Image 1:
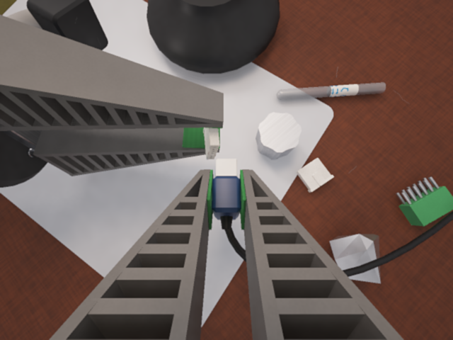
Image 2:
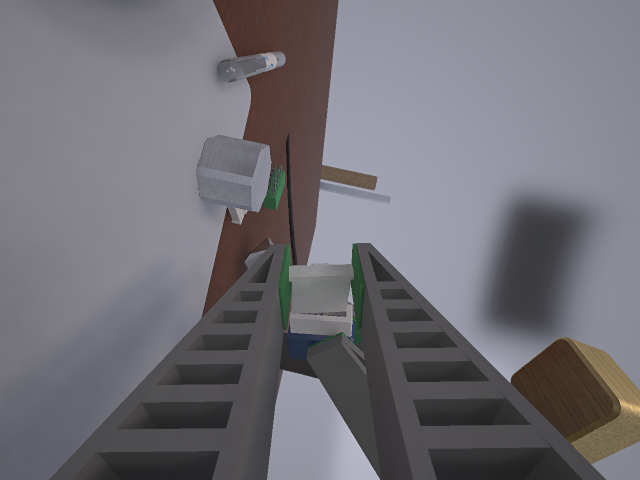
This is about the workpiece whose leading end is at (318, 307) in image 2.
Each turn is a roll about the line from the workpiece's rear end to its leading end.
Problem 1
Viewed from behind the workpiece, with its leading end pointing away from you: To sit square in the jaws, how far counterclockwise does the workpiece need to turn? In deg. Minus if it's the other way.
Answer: -5
